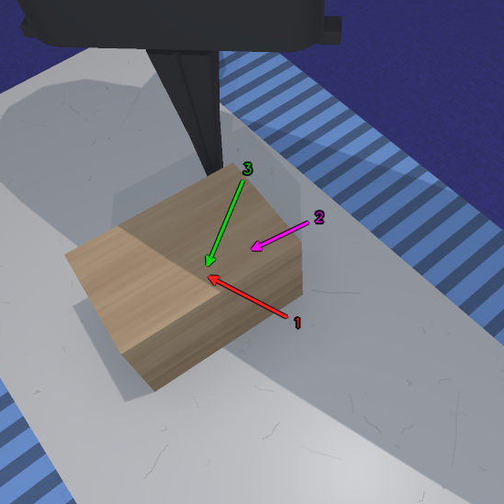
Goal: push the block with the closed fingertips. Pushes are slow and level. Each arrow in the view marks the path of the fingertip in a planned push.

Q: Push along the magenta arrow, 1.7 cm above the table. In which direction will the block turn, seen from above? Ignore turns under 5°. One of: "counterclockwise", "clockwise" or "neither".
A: neither
